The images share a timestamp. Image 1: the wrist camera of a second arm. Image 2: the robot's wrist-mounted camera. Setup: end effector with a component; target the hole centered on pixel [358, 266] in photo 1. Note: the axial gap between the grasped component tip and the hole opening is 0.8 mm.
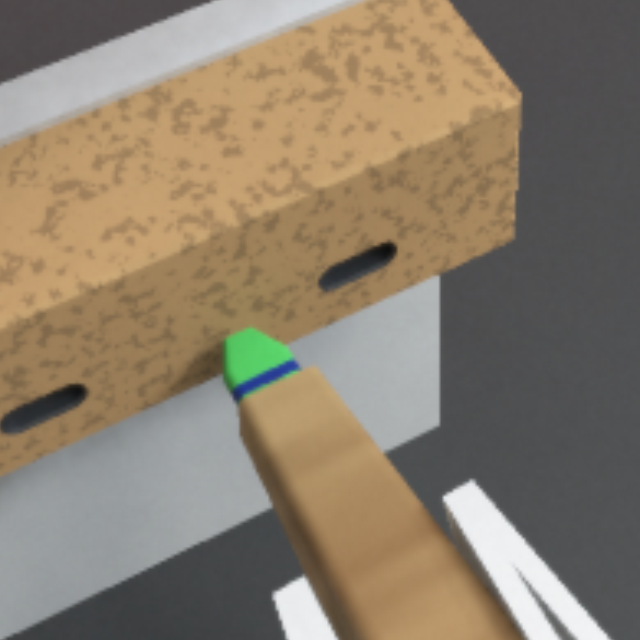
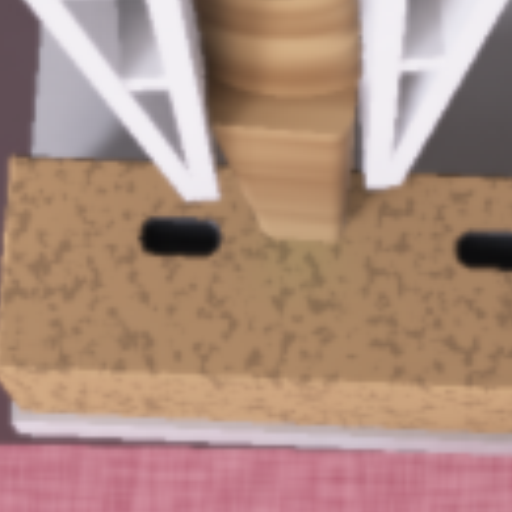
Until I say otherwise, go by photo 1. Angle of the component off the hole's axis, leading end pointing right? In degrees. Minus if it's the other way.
-2
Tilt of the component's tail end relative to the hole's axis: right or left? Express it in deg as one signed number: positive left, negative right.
-2
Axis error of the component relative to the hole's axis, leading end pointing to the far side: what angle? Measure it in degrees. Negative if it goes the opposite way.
-1
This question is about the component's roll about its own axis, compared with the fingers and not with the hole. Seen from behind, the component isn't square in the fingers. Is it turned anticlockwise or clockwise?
clockwise
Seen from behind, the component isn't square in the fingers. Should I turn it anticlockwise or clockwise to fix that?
anticlockwise
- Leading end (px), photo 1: (238, 336)
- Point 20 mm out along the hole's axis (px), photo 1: (477, 456)
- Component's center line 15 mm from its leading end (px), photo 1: (326, 481)
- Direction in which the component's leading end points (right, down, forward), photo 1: [-0.50, -0.65, 0.58]
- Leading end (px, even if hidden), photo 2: (310, 231)
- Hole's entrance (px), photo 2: (180, 236)
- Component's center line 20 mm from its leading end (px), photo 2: (296, 146)
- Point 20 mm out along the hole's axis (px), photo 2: (160, 157)
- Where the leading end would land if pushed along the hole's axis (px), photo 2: (310, 234)
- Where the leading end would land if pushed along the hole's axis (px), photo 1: (233, 328)
